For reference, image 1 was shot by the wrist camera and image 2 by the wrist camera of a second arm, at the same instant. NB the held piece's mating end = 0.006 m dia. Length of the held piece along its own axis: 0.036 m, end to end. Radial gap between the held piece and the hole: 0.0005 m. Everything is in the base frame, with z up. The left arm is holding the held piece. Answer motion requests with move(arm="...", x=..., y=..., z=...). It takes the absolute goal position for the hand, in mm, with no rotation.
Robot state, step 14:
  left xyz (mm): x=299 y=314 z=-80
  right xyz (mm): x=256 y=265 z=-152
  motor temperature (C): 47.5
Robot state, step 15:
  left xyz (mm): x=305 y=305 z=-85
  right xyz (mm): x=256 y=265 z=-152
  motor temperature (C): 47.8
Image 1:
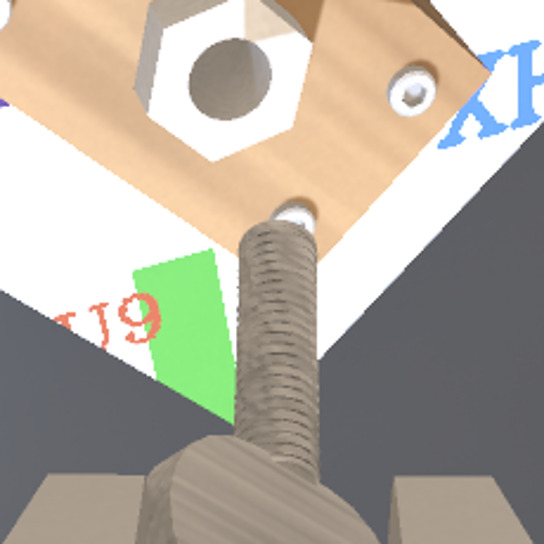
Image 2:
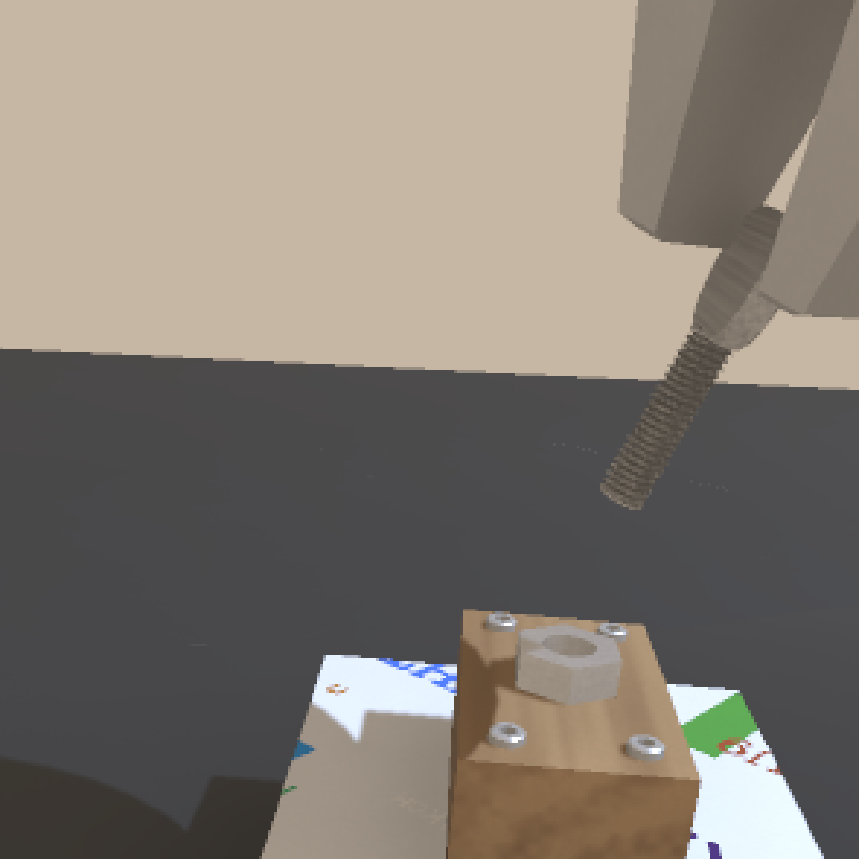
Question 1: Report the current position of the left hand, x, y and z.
x=305 y=305 z=-85
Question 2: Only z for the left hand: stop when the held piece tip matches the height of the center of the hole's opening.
move(arm="left", x=305, y=305, z=-104)
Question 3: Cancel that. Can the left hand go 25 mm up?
move(arm="left", x=305, y=305, z=-60)
